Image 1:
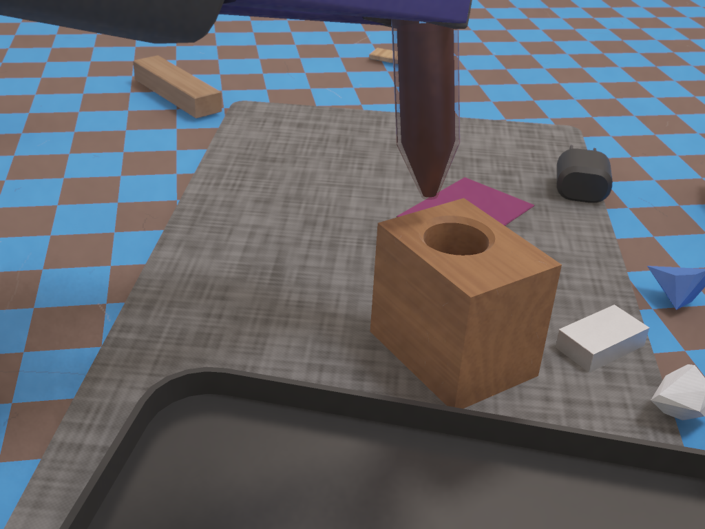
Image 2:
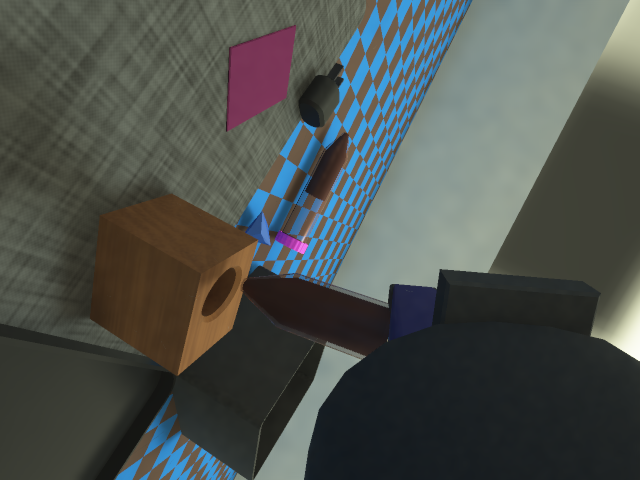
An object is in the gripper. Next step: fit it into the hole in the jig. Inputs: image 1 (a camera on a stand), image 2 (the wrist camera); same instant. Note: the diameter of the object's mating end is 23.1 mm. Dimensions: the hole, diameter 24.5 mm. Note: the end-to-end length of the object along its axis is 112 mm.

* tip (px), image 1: [429, 197]
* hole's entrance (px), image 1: [456, 234]
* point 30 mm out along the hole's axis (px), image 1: [466, 161]
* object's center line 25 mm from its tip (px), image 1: [427, 131]
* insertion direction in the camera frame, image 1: [-0.04, 0.84, 0.54]
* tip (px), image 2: [244, 284]
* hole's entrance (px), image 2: [222, 294]
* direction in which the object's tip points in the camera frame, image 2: [-0.91, -0.27, 0.30]
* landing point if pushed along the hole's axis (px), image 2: [223, 273]
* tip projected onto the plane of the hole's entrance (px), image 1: [427, 221]

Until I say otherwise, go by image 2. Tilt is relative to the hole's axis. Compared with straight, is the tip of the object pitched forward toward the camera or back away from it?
The tip is pitched back away from the camera.

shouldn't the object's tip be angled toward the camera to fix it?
yes

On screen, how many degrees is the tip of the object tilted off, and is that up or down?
8.8°, down

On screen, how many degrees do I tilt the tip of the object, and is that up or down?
8.8°, up

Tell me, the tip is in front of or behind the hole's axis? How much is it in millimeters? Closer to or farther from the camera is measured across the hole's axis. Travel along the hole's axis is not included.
in front, 11 mm

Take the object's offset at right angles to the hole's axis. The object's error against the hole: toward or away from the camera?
Toward
